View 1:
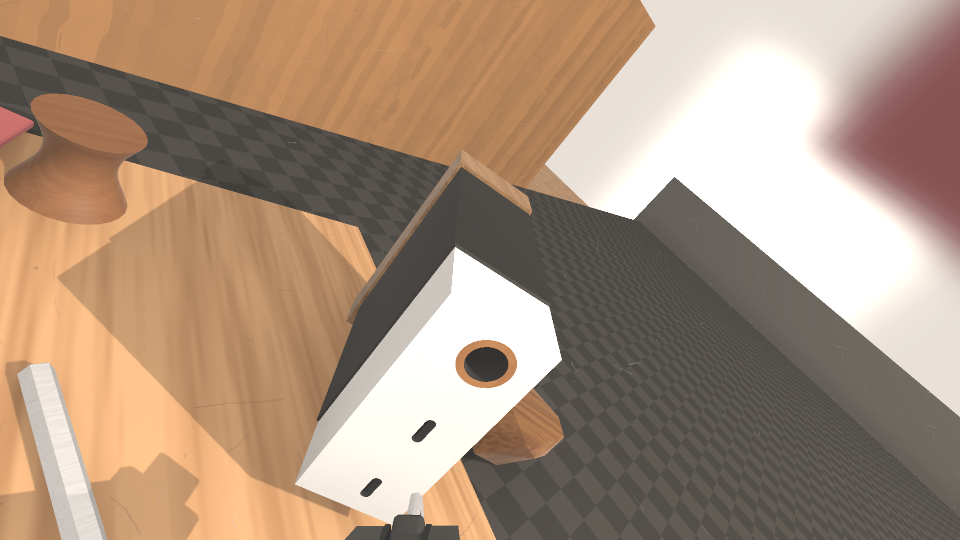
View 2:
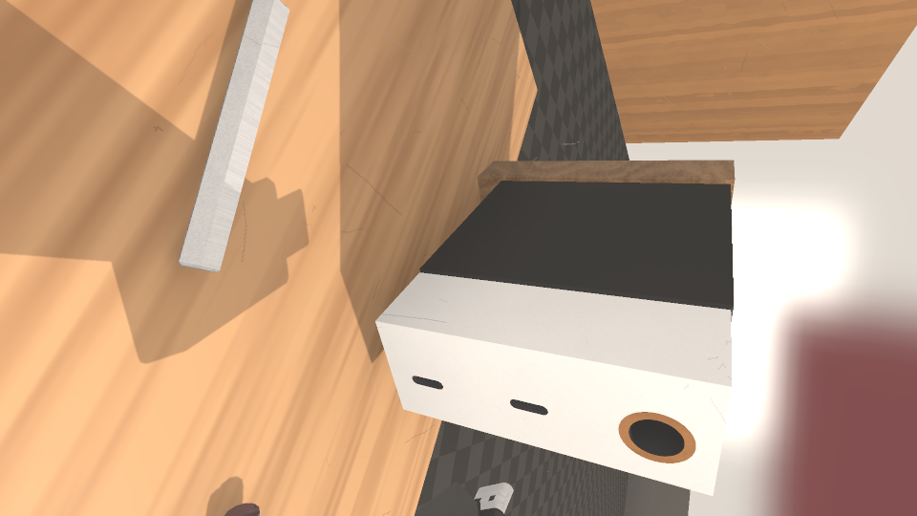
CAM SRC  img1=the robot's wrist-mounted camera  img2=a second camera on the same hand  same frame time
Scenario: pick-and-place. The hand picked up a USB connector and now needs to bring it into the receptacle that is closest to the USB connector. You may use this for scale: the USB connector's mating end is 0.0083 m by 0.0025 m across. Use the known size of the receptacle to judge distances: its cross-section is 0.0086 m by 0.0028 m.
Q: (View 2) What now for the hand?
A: Swing the USB connector's tail end 3.7° further from the camera, pivoting on its tip. Roll it 36.0° clockwise, as seen from its tail end. Shift the USB connector 1 mm nearer to the camera. Then slide it straight in.
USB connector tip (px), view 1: (417,505)
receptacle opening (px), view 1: (423,431)
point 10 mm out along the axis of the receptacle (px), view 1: (419,466)
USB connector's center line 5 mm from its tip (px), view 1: (413,528)
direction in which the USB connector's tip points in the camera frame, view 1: [0.05, -0.45, 0.89]
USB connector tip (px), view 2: (496,488)
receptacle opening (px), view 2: (528,407)
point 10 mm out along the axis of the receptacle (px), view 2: (512,444)
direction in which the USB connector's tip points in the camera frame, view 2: [0.44, -0.45, 0.78]
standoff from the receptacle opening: 19 mm
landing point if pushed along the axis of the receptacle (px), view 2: (529,409)
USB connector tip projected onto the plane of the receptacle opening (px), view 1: (426,432)
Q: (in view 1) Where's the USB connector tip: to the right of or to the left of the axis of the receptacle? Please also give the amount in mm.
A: 1 mm right
